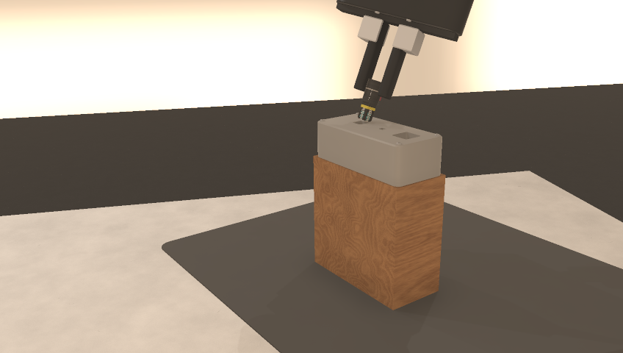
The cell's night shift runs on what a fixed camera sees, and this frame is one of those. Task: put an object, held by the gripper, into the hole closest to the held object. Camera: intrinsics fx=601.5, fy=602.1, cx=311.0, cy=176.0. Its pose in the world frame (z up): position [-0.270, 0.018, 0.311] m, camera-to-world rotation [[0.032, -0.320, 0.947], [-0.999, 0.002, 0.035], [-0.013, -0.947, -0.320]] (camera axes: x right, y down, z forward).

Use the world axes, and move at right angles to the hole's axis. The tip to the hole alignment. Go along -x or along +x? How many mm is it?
Can't tell exactly from this view: somewhere between 9.0 mm -x and 9.0 mm +x. I'd look again from closer, or from another side.
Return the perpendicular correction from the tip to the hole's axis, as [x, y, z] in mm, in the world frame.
[-2.4, 3.5, 0.0]
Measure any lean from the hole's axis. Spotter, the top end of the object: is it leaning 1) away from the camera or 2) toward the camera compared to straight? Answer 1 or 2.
1
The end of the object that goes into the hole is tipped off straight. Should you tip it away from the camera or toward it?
away
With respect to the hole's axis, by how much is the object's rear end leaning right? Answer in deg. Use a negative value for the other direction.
17
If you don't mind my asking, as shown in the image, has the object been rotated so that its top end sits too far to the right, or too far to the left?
Its top end sits 17° too far to the right.
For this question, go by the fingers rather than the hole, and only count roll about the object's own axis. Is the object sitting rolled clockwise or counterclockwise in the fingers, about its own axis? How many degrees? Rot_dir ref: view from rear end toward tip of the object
Unclear from this view: probably between 62° clockwise and 20° clockwise. A closer look or another angle would help.
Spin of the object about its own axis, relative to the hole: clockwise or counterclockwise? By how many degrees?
Hard to tell from this view: somewhere between 13° clockwise and 30° counterclockwise. I'd look again from closer, or from another side.
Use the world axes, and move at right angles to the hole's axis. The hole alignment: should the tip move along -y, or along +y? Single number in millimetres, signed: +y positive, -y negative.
3.5
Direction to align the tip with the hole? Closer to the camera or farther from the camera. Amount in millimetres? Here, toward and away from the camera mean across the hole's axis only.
Can't tell exactly from this view: somewhere between 14.0 mm closer and 5.0 mm farther. A closer look or another angle would help.
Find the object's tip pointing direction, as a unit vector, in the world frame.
[-0.18, 0.31, -0.93]
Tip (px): (364, 120)
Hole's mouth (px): (360, 122)
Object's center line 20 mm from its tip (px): (370, 101)
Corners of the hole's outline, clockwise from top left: (352, 122), (361, 120), (368, 122), (360, 124)
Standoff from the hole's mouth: 2.0 mm
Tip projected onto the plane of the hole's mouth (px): (363, 121)
